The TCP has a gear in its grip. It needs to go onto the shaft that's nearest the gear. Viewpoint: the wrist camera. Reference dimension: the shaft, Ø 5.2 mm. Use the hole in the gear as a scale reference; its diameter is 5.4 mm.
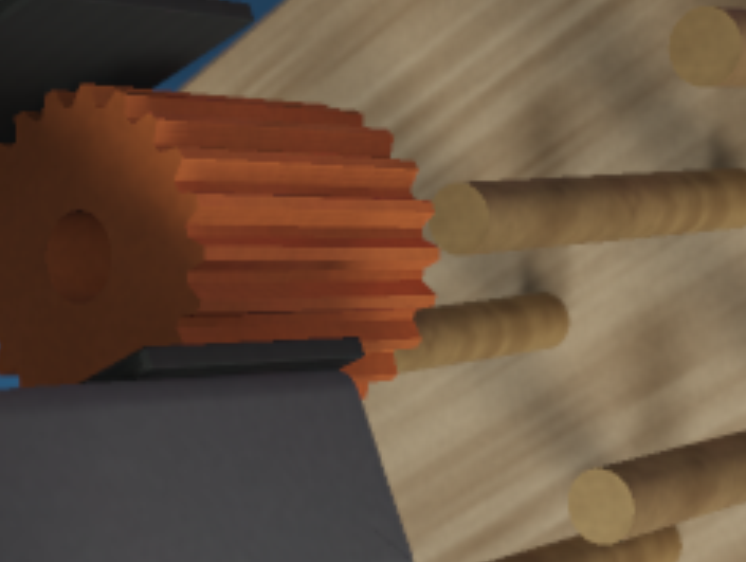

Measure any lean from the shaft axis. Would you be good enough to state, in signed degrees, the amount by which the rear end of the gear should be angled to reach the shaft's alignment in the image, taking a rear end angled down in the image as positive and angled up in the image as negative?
+3°

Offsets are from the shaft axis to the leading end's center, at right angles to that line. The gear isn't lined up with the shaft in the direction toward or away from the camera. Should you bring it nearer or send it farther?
Nearer

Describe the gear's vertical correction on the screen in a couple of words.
Move it up
